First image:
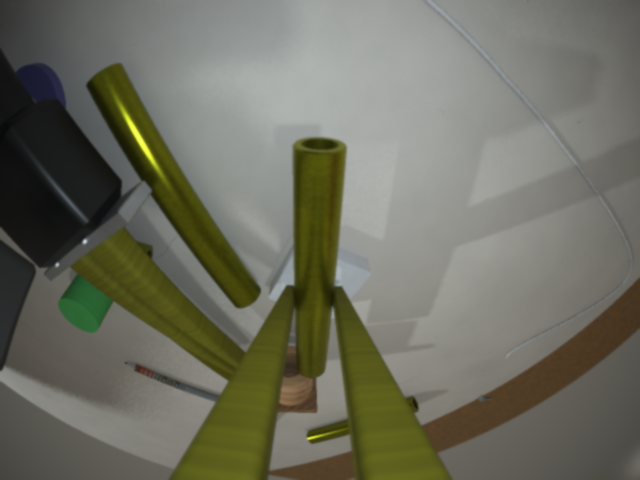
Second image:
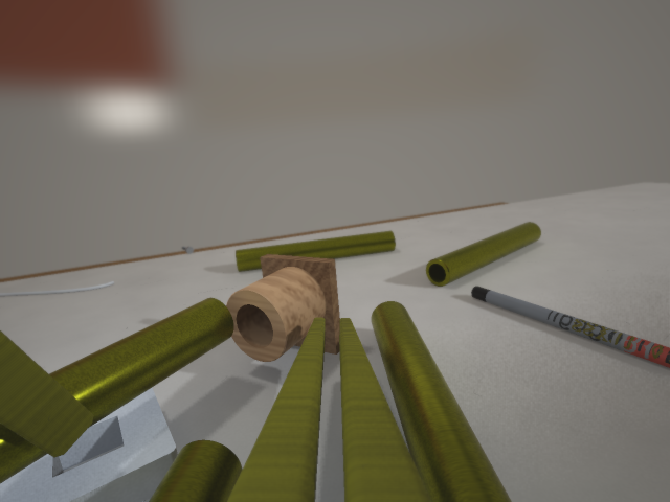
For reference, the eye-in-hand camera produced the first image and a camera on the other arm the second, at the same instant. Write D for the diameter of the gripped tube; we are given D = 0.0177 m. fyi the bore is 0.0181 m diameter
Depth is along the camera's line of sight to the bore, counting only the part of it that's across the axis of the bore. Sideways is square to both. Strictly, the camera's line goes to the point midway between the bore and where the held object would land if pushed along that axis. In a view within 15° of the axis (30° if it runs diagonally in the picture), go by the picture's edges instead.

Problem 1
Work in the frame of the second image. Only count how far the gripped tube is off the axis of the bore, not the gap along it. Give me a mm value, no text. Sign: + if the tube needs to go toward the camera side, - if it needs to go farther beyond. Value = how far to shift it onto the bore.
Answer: 10.1

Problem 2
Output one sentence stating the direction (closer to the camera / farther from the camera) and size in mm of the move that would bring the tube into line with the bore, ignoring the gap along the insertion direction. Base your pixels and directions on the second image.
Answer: Move it 10.1 mm closer to the camera.

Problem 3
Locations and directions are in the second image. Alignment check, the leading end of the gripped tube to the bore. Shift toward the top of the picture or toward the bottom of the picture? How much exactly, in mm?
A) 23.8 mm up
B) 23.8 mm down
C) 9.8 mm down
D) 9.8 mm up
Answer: C

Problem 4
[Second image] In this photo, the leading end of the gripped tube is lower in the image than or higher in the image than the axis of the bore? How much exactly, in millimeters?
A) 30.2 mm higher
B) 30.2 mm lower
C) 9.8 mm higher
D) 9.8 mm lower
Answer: C
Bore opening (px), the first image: (288, 365)
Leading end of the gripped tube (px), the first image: (311, 365)
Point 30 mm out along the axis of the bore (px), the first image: (286, 336)
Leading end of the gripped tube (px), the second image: (216, 319)
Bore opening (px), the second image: (254, 326)
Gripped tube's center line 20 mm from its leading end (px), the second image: (172, 343)
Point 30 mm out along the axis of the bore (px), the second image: (190, 367)
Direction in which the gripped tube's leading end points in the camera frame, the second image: [0.48, -0.26, 0.84]
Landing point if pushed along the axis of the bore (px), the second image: (226, 313)
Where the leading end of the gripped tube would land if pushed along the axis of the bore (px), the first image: (311, 370)
